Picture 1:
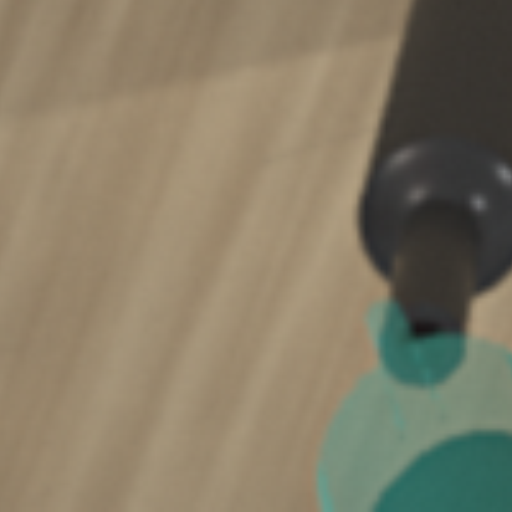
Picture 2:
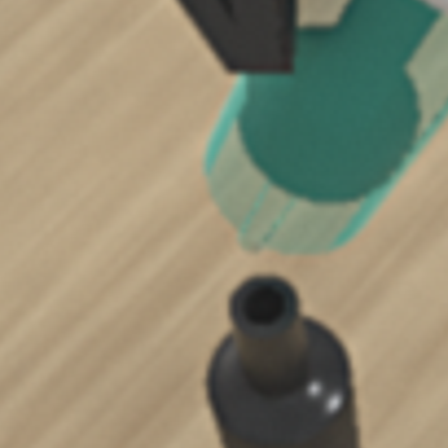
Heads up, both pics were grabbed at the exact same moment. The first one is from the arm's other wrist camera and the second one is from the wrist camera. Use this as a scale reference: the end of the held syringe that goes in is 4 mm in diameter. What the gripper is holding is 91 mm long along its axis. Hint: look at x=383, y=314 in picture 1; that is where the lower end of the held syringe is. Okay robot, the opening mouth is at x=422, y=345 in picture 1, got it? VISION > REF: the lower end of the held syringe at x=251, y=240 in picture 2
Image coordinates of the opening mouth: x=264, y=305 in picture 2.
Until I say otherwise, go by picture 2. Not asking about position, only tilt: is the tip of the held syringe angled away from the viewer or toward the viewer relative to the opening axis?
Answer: away
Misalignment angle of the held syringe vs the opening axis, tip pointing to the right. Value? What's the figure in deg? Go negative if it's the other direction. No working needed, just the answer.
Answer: -18
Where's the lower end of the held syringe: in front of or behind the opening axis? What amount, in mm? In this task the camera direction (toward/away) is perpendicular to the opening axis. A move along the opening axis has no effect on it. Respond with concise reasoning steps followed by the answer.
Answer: Picture 2: tip at x=251, y=240, opening at x=264, y=305
Picture 1: tip at x=383, y=314, opening at x=422, y=345
Let g be the gap along the axis, d the offset away from picture 2's camera, and s the offset to the right in picture 2
s ≈ 0.1 mm
In picture 2 it looks 8.2 mm out along the axis: 0.46 g + 0.89 d = 8.2
In picture 1 it looks -2.1 mm out along the axis: 0.57 g - 0.64 d - 0.52 s = -2.1
Solving: g = 4.3 mm, d = 7.0 mm
So: 7.0 mm behind
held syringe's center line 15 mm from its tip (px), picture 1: x=418, y=410
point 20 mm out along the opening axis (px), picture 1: x=396, y=489
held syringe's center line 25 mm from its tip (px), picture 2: x=304, y=153
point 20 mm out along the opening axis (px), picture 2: x=247, y=226
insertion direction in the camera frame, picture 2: [0.00, 0.53, 0.85]
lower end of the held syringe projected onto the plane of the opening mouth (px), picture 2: x=254, y=257
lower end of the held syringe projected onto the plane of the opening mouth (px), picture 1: x=388, y=287
